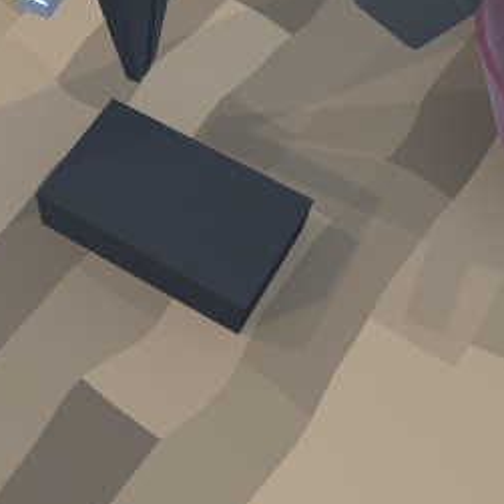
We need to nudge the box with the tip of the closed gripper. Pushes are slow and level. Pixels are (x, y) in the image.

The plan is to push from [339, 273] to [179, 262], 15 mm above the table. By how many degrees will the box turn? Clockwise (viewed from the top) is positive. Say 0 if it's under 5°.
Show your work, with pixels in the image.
In the image, it goes mostly left.
The center of mass is at [173, 212].
The push's line passes below the center of mass.
Pushing left, below the center of mass, turns it clockwise.
Answer: 15
